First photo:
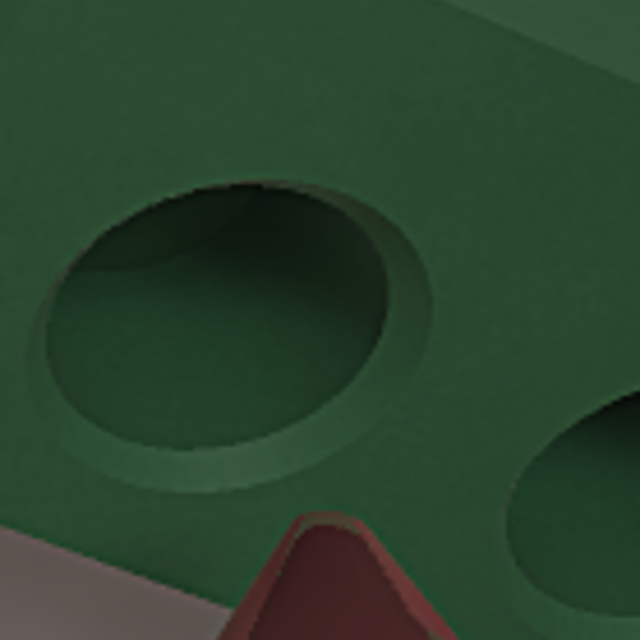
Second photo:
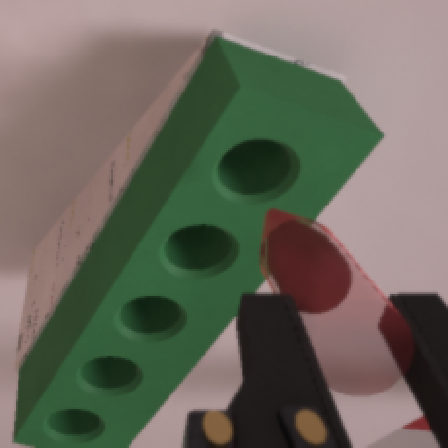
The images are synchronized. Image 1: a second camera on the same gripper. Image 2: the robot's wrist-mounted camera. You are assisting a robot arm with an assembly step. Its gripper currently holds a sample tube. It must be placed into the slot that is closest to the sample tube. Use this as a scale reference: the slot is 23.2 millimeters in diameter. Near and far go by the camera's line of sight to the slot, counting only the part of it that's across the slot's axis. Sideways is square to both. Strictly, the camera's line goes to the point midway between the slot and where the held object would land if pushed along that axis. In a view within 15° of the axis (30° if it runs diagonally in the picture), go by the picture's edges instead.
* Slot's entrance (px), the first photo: [227, 341]
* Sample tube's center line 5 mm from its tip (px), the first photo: [337, 604]
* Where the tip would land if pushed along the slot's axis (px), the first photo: [222, 348]

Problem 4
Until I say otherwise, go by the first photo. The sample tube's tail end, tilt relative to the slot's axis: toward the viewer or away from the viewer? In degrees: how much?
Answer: Toward, 11°

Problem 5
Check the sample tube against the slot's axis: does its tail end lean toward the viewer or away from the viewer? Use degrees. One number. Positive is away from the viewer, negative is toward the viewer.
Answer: -11
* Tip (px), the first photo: [331, 542]
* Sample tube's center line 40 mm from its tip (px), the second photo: [346, 326]
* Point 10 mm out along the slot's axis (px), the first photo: [290, 452]

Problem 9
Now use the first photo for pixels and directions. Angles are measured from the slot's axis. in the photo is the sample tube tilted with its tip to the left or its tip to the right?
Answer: right

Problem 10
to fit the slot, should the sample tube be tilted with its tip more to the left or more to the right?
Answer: left

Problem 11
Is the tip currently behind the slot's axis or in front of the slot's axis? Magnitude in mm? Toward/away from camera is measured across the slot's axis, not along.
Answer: 0 mm
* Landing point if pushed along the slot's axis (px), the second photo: [254, 171]
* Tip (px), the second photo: [273, 217]
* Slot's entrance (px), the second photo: [256, 172]
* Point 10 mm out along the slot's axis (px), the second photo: [267, 198]

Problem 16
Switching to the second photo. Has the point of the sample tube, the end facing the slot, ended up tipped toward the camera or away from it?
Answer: Away from it

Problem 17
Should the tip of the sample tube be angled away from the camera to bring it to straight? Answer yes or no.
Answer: no
